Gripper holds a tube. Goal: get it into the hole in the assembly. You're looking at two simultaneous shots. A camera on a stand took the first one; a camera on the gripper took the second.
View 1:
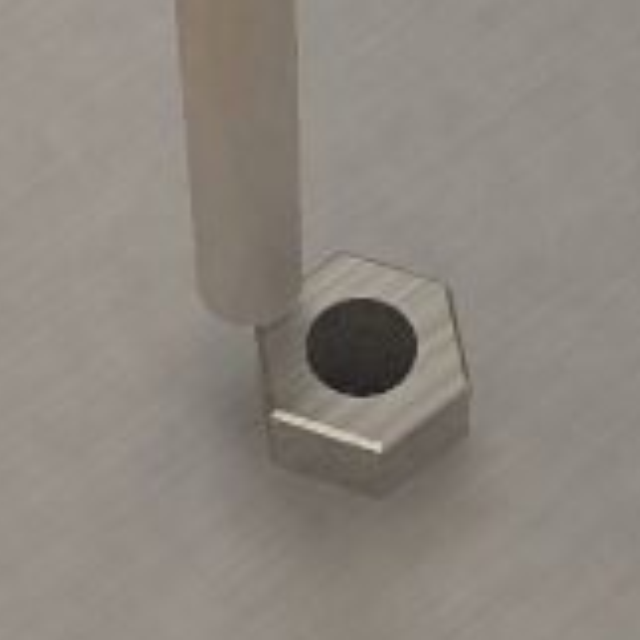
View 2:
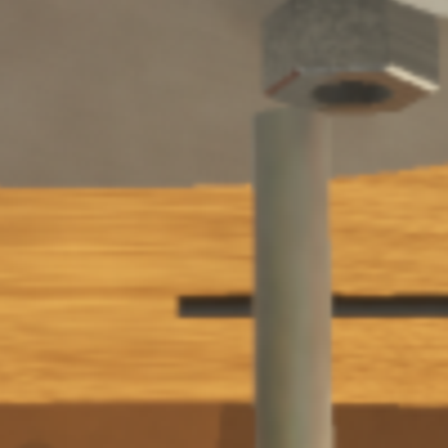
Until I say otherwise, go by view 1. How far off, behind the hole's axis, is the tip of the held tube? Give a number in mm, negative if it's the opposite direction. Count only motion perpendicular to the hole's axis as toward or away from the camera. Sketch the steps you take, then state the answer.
View 1: leading end at [249, 280], hole at [361, 346]
View 2: leading end at [290, 118], hole at [350, 93]
Let g be the gap along the axis, d the offset away from view 1's camera, and s the offset to the right in view 1
s ≈ -6.9 mm
In view 1 it looks 4.2 mm out along the axis: 0.47 g + 0.88 d + 0.03 s = 4.2
In view 2 it looks 2.2 mm out along the axis: 0.95 g - 0.02 d - 0.3 s = 2.2
Solving: g = 0.2 mm, d = 4.9 mm
=> 4.9

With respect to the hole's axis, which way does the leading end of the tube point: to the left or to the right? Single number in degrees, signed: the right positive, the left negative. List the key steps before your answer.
Leading end at [249, 280]
20 mm back along its center line: [241, 113]
If it were straight, that would be at [241, 113]
The difference has a component of 0.0 px to the left
At about 17.19 px/mm, that's 0.0 / 17.19 = 0.0 mm
Its tail end leans asin(0.0 / 20) = 0° that way
=> 0
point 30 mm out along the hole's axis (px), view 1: [363, 92]
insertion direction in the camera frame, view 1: [-0.05, 0.51, 0.86]
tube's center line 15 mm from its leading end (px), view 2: [291, 281]
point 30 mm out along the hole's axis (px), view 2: [355, 442]
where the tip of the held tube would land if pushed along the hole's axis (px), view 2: [290, 117]
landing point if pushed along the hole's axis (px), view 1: [249, 281]
